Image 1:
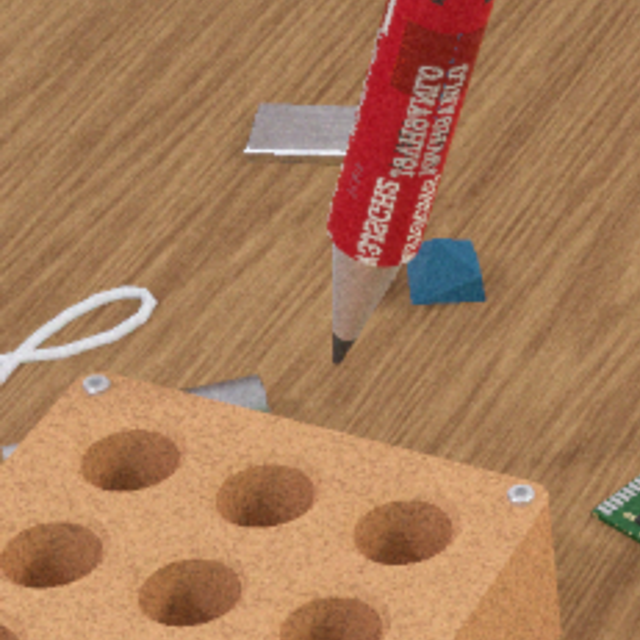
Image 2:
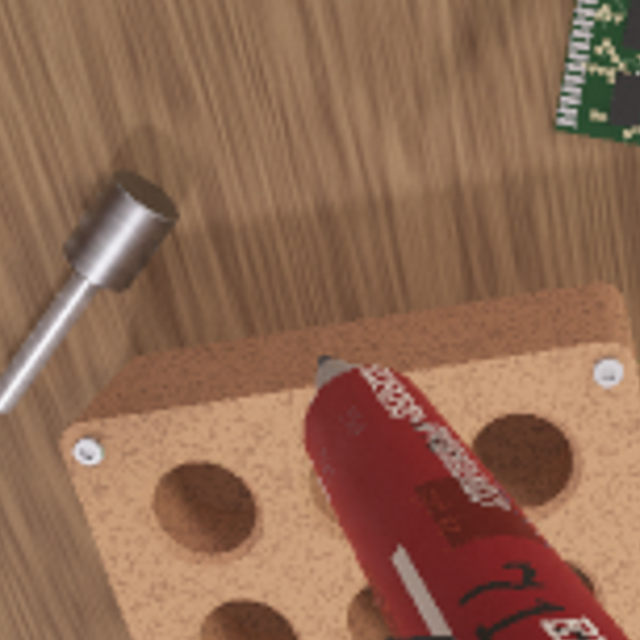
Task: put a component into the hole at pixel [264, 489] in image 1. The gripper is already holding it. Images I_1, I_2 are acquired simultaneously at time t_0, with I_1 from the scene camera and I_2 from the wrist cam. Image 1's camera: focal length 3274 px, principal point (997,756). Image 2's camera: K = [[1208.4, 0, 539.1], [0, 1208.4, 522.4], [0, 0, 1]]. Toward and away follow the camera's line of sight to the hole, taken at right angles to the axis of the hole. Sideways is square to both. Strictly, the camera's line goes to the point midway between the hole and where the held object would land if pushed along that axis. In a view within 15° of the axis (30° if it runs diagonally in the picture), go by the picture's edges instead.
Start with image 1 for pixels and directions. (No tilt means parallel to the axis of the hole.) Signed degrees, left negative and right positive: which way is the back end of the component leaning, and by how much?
+16°

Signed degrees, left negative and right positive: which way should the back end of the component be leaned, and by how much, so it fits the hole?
-16°

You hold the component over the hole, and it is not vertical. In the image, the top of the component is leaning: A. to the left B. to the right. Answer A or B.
B

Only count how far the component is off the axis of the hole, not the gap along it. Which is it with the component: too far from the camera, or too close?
Too far from the camera, 23.9 mm.

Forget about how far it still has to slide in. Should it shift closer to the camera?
Yes

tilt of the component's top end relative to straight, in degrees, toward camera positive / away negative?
+11°

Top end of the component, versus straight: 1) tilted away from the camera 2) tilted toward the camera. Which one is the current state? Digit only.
2

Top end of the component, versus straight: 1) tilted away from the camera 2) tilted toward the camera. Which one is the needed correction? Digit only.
1

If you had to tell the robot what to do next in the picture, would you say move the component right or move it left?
I'd say move it left.
